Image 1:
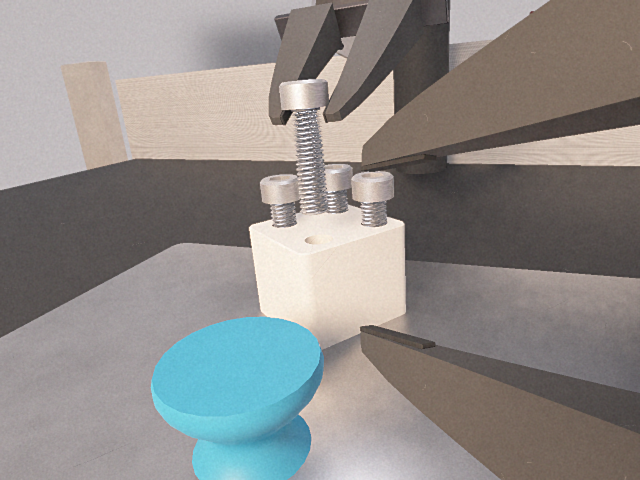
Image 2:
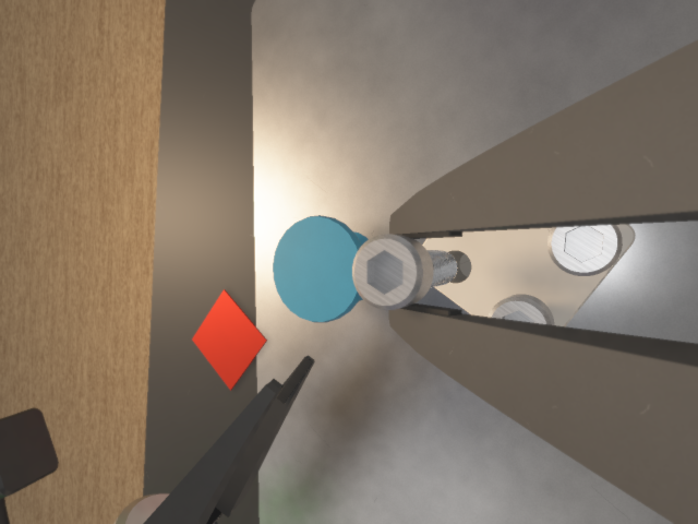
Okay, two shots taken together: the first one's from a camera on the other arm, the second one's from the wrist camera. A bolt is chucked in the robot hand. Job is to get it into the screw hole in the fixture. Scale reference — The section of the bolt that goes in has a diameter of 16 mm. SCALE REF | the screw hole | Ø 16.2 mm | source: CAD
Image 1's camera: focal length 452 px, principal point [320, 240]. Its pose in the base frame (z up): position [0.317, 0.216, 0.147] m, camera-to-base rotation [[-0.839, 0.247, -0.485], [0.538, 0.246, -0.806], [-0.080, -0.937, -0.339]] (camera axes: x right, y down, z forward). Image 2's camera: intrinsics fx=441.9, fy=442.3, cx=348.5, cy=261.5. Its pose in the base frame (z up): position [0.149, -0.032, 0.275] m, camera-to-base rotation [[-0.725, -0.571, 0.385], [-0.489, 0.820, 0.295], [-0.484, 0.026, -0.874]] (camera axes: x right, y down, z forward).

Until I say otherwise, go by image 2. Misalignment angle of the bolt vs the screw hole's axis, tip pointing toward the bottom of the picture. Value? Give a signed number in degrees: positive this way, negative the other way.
0.6
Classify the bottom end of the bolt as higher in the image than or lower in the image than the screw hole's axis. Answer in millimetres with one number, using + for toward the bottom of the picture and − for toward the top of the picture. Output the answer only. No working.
-0.4
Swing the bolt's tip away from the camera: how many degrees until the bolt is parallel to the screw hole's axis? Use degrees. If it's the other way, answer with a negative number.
-2.1
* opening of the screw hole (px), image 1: [318, 239]
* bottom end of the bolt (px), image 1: [314, 211]
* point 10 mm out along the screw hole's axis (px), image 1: [317, 222]
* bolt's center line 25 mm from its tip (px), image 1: [310, 166]
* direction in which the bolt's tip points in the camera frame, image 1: [0.08, 0.95, 0.30]
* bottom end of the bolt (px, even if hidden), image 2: [441, 267]
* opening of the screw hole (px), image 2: [454, 266]
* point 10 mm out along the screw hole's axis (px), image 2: [449, 267]
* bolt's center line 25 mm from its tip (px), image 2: [424, 269]
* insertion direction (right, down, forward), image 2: [0.48, -0.03, 0.87]
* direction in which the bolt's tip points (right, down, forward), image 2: [0.45, -0.01, 0.89]
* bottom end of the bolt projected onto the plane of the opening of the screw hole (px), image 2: [451, 266]
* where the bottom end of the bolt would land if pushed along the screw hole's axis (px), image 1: [317, 240]
